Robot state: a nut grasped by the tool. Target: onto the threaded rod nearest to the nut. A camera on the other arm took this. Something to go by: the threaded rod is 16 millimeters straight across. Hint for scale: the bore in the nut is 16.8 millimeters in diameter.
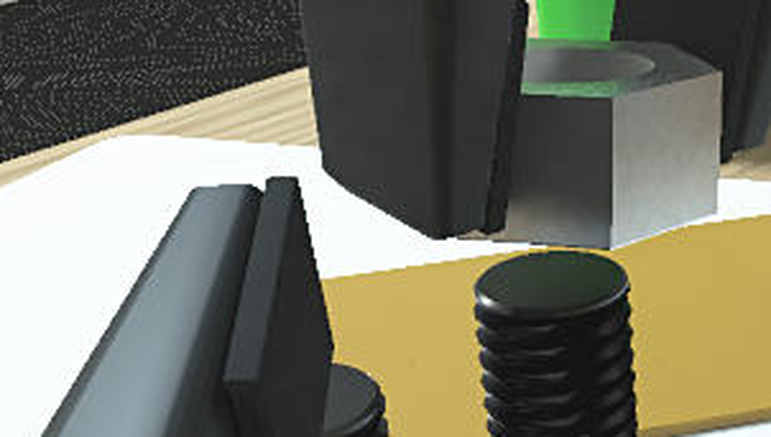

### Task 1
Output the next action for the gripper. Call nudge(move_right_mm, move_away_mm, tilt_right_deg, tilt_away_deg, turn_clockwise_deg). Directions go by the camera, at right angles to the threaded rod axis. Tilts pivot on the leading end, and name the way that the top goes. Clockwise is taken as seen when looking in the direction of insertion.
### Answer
nudge(-2.0, 1.3, -4, -3, 0)
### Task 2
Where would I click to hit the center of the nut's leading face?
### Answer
[565, 205]
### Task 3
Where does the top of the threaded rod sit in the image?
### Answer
[550, 278]
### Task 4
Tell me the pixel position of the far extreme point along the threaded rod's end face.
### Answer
[548, 250]
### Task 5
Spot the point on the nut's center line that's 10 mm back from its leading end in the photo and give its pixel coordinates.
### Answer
[564, 102]
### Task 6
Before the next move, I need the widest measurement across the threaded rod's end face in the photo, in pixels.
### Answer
146
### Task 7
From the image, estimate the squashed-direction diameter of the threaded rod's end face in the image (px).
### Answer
57
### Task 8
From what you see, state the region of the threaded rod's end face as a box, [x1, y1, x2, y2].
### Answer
[477, 250, 623, 308]
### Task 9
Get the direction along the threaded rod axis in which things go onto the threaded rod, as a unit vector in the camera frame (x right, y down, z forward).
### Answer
[0.07, 0.91, 0.40]
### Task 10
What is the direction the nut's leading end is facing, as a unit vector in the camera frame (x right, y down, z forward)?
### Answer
[0.01, 0.94, 0.34]
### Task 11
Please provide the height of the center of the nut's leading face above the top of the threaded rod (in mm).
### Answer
7.9
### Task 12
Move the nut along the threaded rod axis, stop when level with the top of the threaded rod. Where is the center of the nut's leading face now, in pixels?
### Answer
[571, 281]
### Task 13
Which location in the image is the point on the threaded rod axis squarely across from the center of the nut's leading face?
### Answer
[543, 202]
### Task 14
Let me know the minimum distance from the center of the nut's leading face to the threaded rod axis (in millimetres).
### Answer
2.4
